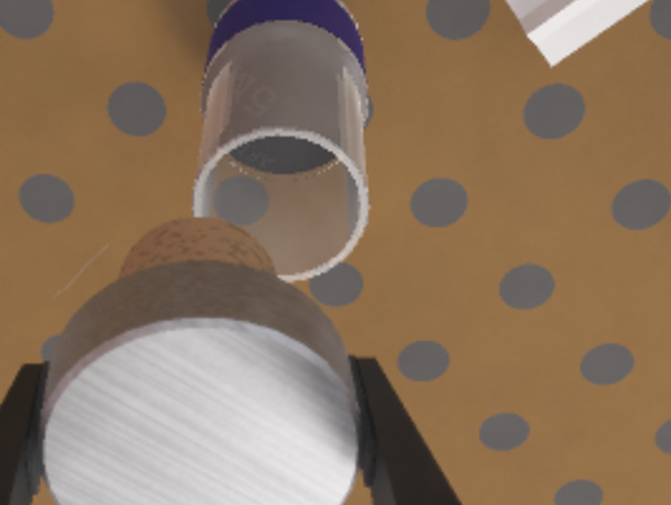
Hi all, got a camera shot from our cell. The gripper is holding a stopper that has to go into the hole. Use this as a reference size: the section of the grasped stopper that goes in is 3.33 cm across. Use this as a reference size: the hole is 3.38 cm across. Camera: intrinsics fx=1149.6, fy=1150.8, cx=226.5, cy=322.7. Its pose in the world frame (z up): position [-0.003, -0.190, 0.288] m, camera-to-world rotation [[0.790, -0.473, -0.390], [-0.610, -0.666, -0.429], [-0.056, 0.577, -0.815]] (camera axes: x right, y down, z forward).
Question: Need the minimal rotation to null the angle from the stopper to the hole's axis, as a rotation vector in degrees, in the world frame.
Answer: [-2, -5, 0]
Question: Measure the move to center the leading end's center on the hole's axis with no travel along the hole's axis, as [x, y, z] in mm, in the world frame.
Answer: [5.6, -15.4, 0.0]
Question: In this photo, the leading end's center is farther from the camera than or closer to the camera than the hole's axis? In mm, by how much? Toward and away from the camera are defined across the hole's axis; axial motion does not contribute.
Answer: closer, 8 mm
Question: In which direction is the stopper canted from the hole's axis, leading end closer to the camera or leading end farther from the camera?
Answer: farther
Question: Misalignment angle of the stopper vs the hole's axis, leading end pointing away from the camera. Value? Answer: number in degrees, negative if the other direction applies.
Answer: 2
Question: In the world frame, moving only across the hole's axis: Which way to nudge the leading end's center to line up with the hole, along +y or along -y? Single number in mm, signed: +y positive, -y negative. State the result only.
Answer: -15
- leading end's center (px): (197, 286)
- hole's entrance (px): (279, 208)
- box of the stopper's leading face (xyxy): [119, 216, 276, 350]
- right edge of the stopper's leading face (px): (275, 289)
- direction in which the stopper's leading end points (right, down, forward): [-0.03, -0.55, 0.83]
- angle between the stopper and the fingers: 0°
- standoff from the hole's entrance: 44 mm
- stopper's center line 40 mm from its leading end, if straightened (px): (177, 435)
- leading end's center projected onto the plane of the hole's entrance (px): (214, 169)
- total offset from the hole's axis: 16 mm
